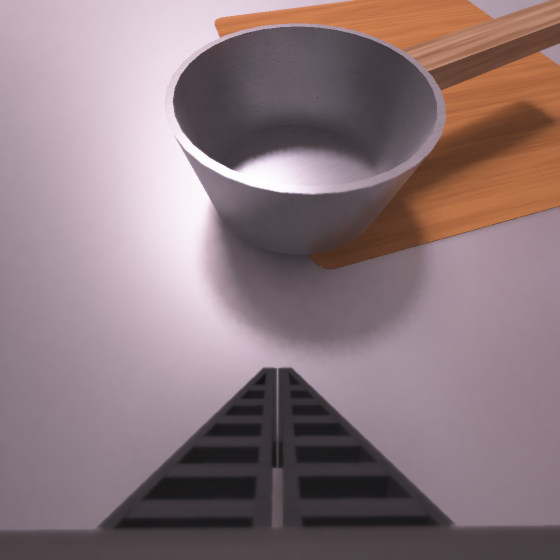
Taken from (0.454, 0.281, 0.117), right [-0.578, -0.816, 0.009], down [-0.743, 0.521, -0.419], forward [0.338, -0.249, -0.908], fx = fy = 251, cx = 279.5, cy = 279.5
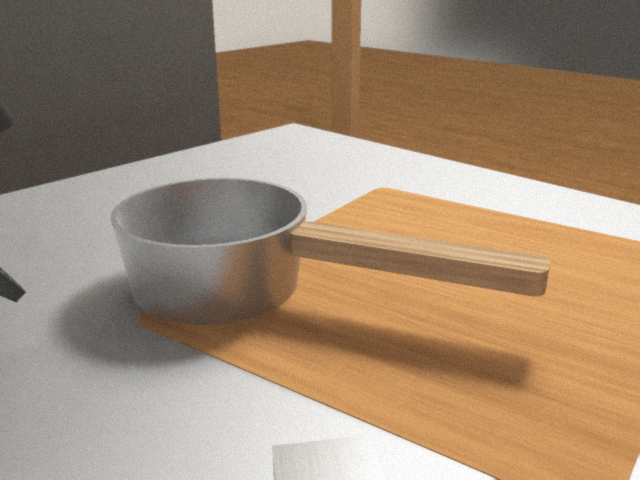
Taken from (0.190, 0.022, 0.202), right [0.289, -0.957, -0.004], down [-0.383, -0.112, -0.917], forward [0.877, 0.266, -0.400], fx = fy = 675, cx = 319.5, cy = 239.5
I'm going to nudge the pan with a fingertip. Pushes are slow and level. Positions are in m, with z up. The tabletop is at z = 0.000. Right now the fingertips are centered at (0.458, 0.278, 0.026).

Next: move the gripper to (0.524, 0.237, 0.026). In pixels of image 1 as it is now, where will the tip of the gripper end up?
(269, 201)

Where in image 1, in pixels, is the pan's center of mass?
(317, 145)

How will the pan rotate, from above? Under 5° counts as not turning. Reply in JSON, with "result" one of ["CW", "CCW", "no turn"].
{"result": "CW"}
